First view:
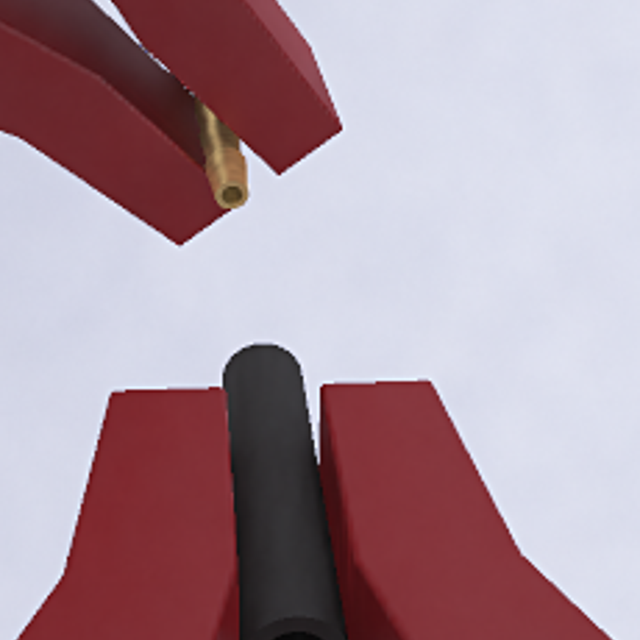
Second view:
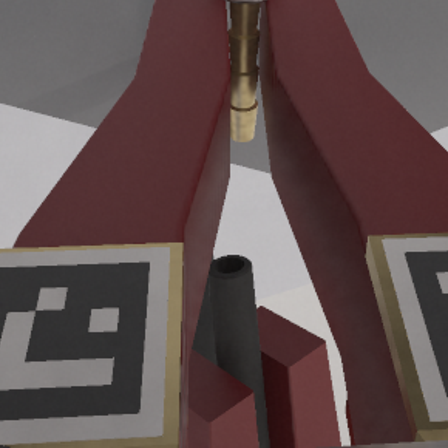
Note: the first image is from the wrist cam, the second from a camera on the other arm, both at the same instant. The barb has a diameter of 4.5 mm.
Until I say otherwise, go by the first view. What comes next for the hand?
Swing the held hose's tail end 2° right and 15° farther from the camera, pivoting on its leading end. Move the held hose 1 mm right and 2 mm closer to the camera. Then slide it straight on.
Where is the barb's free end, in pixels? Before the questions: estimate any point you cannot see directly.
(232, 195)
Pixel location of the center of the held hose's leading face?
(262, 377)
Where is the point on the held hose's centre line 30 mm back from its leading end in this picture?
(285, 571)
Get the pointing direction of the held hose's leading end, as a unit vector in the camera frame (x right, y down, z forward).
[-0.10, -0.47, 0.88]
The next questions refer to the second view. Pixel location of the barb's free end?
(241, 135)
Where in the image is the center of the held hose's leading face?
(229, 265)
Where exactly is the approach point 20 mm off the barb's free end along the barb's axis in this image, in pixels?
(239, 241)
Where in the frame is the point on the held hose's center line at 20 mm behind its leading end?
(240, 376)
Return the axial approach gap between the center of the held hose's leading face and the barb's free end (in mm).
26 mm
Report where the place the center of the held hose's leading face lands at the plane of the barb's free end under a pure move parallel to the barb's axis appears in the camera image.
(231, 130)
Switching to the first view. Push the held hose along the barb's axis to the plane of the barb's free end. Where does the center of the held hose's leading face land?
(228, 210)
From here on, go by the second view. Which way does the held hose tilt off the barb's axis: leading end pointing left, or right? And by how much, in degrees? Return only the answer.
Left, 6°
